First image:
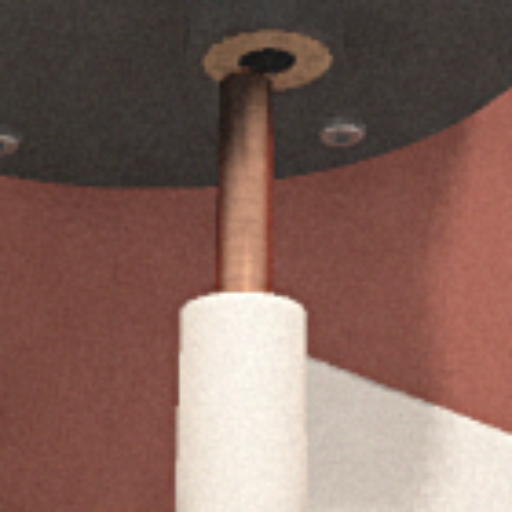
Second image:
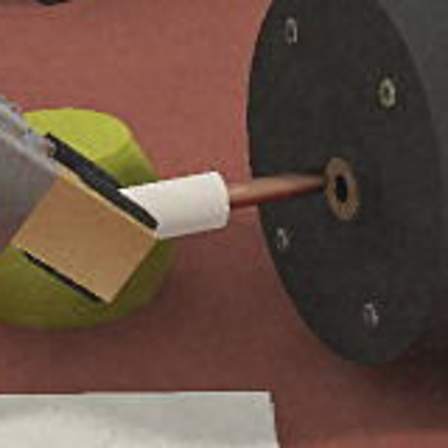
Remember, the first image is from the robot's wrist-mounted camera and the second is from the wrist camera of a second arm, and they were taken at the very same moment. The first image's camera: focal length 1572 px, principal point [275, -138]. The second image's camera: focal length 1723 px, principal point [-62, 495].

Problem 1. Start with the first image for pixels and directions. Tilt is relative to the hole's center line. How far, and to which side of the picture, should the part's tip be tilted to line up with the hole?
2.1° to the left
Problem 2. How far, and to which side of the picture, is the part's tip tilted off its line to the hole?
2.1° to the right
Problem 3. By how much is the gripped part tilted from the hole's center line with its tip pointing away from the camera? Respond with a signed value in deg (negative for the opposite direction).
-0.1
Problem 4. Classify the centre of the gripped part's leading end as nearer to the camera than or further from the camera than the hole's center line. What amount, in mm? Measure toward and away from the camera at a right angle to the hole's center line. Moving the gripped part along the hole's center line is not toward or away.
Nearer, 1 mm
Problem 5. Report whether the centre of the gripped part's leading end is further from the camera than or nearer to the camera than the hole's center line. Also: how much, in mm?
Nearer, 1 mm
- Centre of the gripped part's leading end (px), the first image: [246, 76]
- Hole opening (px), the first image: [267, 61]
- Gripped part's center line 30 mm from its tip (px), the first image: [241, 497]
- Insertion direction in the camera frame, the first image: [-0.04, -0.82, 0.57]
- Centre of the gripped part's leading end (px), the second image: [324, 178]
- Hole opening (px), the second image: [341, 189]
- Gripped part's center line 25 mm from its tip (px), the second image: [175, 207]
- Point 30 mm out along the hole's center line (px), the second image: [164, 226]
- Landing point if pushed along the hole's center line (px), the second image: [336, 176]
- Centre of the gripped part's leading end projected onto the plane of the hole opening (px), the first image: [245, 53]
